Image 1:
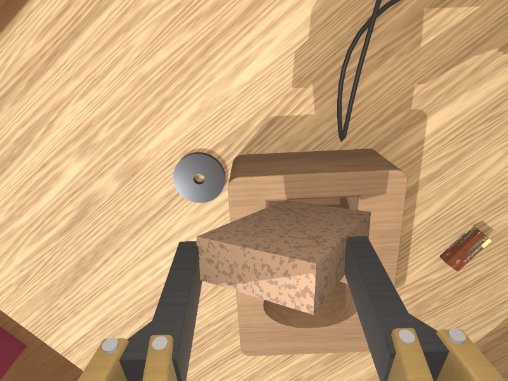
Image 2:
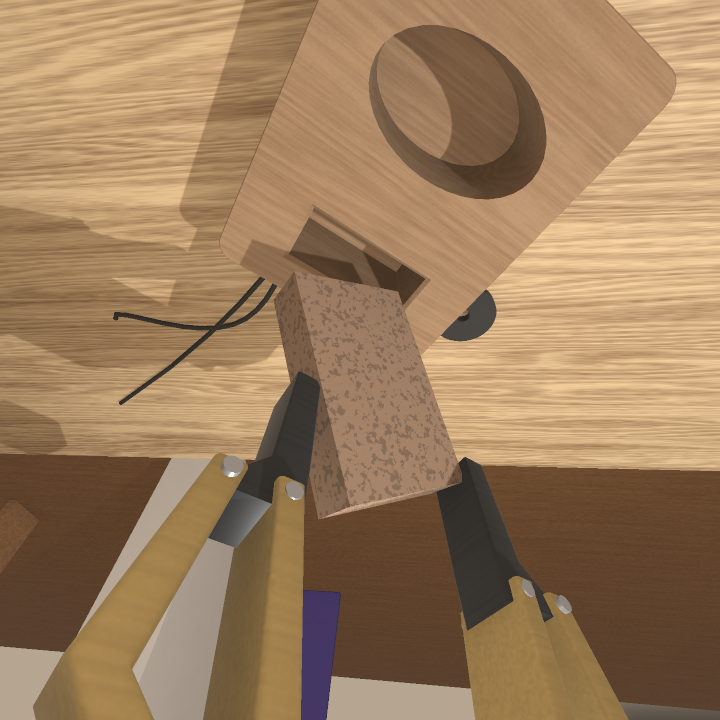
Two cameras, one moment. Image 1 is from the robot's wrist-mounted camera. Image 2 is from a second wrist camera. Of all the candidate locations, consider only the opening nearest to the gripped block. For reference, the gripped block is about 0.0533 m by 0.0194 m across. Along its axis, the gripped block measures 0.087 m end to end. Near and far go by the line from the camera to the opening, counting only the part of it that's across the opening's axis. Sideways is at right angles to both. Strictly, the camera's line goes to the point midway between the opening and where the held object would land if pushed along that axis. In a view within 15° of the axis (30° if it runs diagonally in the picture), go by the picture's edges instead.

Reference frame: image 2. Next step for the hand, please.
Tilt the gripped block's tail end 24.3° left and 22.3° towards the camera, pivoting on its tip. Move the gripped block 5 mm right and 5 mm towards the camera. Then guide it straight in.
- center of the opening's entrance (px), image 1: [313, 217]
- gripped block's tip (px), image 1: [324, 221]
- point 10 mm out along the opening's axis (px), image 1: [316, 224]
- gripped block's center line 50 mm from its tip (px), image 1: [289, 245]
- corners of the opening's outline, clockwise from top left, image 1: [268, 202], [359, 197], [357, 232], [269, 236]
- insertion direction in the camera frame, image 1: [0.00, -0.36, 0.93]
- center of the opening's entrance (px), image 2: [357, 268]
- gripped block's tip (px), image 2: [339, 295]
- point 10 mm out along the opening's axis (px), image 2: [355, 278]
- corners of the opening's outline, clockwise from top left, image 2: [313, 209], [425, 280], [394, 317], [287, 255]
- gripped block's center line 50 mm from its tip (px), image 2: [369, 402]
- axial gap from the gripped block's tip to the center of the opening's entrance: 19 mm
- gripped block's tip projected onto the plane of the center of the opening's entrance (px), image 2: [344, 274]
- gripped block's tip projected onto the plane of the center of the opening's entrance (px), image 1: [318, 208]

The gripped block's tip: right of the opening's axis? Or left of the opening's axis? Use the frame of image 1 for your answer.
right

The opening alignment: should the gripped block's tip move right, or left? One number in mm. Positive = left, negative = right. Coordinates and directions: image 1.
5

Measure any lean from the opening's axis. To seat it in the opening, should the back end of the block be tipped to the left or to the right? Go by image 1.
right

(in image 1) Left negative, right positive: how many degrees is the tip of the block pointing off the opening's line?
23.8°
